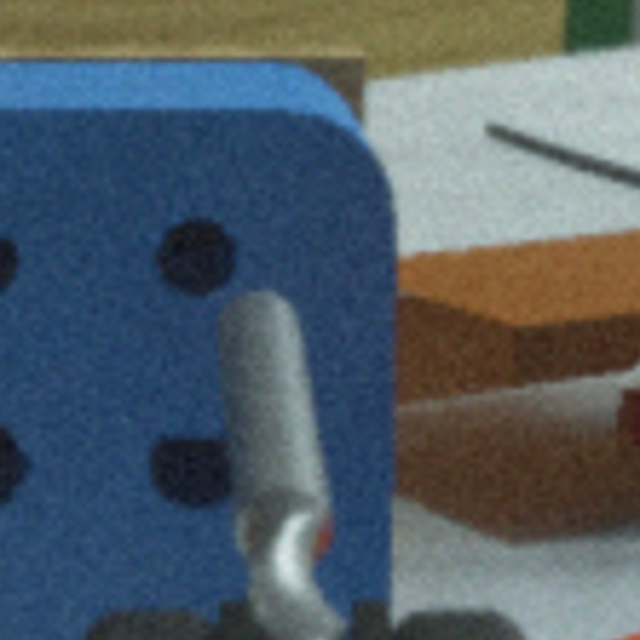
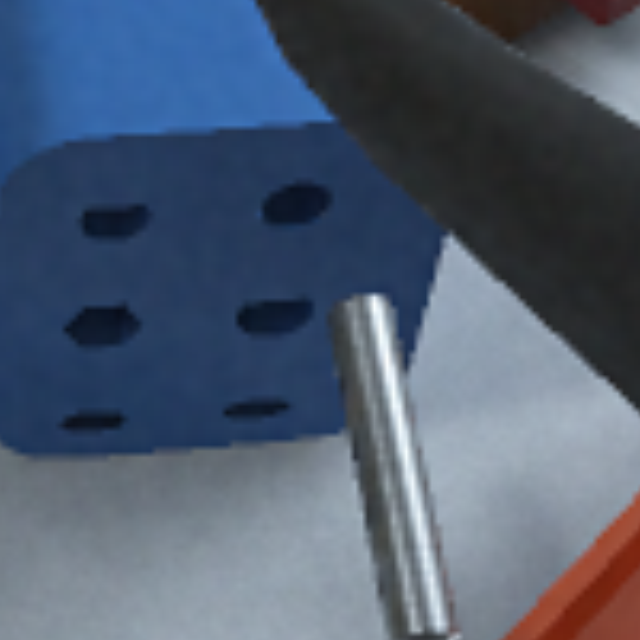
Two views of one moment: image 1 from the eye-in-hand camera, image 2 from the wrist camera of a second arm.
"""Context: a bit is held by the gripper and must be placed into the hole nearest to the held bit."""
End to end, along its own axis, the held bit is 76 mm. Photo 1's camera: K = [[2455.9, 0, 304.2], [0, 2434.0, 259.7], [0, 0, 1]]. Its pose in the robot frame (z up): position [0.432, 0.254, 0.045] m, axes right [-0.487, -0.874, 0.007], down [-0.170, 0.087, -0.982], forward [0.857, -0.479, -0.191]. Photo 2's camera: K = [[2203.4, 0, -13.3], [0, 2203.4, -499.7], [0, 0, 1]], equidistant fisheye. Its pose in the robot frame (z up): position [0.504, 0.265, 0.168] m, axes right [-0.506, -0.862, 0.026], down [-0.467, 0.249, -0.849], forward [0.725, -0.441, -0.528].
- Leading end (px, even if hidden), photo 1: (257,325)
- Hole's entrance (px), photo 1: (197,259)
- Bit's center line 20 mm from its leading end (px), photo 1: (272,439)
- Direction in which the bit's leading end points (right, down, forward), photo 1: [-0.07, -0.36, 0.93]
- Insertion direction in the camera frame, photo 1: [-0.06, -0.19, 0.98]
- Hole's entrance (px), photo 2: (296,206)
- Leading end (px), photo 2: (357,305)
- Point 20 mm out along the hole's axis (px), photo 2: (338,376)
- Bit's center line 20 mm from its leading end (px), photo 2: (396,501)
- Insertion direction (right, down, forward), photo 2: [-0.09, -0.53, 0.84]
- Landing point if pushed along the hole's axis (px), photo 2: (336,224)
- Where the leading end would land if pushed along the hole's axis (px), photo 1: (251,298)
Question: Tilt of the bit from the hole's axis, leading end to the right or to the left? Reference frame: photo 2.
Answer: Right
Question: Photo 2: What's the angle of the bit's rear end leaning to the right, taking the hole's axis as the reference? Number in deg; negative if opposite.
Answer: -3
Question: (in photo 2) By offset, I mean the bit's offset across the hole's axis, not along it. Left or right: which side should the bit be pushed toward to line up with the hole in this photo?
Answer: left
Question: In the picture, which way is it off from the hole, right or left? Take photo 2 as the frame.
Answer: right
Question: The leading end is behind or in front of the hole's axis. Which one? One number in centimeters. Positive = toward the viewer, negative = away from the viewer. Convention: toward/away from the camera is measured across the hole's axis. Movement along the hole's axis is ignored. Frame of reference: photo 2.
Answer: -0.43
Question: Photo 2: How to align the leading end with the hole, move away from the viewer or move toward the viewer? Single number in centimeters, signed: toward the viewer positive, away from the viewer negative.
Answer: 0.43
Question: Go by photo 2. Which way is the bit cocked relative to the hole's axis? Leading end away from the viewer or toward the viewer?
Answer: Toward
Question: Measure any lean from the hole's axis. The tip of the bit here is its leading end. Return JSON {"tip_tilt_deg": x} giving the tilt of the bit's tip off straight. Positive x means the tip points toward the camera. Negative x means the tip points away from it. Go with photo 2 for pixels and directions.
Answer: {"tip_tilt_deg": 10}
